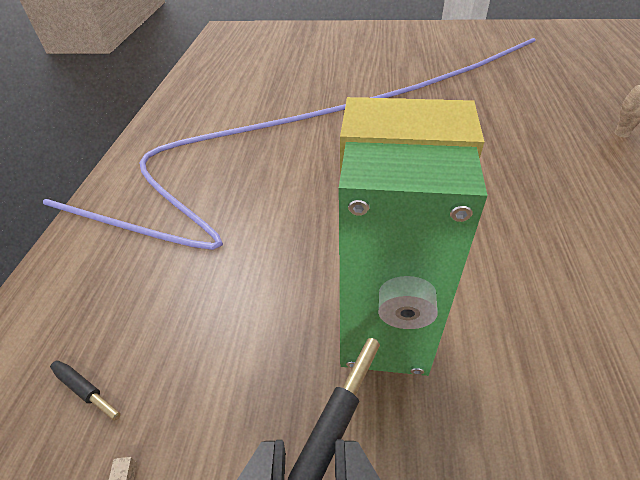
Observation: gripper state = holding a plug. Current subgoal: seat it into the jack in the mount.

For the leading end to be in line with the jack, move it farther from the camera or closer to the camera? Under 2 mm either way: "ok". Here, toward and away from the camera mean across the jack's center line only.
Farther
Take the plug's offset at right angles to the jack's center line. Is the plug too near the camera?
Yes
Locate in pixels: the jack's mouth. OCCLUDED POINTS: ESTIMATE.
(407, 313)
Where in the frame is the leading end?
(374, 341)
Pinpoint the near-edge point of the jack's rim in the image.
(407, 309)
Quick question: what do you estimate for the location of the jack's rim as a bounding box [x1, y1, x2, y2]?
[400, 309, 415, 317]
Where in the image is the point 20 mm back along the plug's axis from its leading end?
(343, 402)
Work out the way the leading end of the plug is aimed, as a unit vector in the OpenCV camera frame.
[0.48, -0.66, 0.58]
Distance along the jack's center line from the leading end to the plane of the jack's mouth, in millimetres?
14.2 mm
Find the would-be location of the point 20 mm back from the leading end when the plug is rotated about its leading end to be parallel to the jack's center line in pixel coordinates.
(371, 409)
